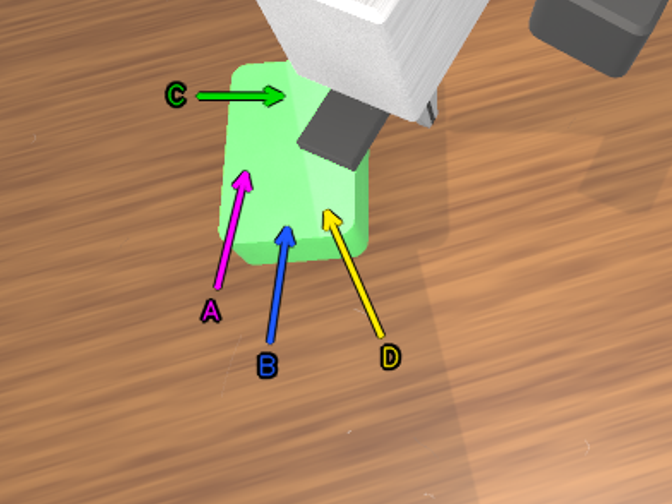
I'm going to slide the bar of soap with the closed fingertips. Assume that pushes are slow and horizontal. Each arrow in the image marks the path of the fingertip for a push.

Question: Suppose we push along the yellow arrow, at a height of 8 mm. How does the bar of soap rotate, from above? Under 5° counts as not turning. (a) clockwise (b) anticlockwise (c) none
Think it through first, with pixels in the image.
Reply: The push goes from (381, 335) to (327, 212).
In the image, it goes mostly up.
The center of mass is at (299, 159). Projected to the push's height, it's at (302, 163).
The push's line passes through the center of mass.
Pushing up, through the center of mass, slides it with almost no turn.
Answer: c
